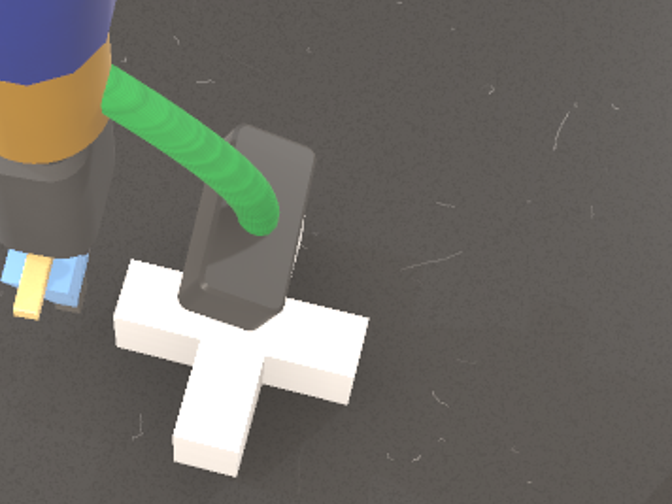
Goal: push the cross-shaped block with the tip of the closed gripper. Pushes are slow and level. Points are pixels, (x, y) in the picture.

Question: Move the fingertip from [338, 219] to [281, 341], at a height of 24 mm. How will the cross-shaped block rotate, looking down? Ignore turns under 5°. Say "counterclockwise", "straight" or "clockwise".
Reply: clockwise
